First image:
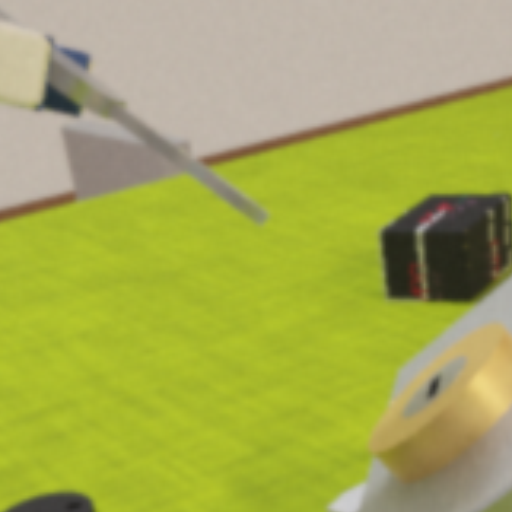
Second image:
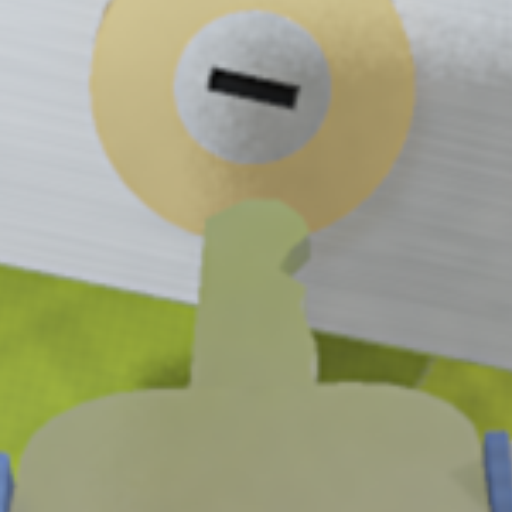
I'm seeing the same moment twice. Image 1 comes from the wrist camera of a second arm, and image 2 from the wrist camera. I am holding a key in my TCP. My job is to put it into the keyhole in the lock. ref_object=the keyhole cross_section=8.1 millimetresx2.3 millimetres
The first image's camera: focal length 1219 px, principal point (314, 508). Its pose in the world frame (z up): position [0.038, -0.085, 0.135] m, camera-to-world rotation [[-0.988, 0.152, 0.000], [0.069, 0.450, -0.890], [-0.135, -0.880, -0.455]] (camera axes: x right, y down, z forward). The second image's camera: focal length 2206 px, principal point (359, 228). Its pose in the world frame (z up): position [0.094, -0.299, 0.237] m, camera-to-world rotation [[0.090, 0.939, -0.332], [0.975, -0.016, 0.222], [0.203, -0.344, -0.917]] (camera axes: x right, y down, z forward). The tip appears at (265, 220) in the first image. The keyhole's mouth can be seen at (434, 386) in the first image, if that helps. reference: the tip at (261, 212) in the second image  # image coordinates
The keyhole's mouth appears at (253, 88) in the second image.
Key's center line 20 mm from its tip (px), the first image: (156, 140)
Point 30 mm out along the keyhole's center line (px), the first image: (302, 249)
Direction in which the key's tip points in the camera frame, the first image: [0.81, 0.56, 0.14]
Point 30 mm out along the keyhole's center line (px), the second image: (264, 173)
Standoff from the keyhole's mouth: 37 mm
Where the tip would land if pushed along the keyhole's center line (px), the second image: (248, 100)
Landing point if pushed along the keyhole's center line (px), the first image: (428, 390)
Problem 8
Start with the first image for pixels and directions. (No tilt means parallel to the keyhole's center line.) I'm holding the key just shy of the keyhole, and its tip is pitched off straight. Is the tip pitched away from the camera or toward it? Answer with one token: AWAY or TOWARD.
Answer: TOWARD
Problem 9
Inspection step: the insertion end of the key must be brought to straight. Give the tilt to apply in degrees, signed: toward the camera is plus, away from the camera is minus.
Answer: -4°
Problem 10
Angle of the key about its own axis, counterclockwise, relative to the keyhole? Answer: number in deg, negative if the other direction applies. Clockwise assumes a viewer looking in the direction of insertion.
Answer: 16
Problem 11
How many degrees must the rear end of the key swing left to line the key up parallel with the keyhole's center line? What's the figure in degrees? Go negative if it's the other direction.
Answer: -10
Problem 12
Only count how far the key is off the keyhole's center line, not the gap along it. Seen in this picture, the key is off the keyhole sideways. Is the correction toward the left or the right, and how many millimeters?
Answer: Toward the right, 1 mm
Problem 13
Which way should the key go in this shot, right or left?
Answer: It should go right.
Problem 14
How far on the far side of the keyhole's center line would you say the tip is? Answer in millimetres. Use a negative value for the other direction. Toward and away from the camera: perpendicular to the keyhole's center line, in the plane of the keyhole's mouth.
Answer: 1
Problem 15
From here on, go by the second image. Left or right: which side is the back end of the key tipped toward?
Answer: Left
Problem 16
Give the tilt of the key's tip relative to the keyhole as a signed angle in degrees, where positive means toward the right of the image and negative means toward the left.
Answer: +3°
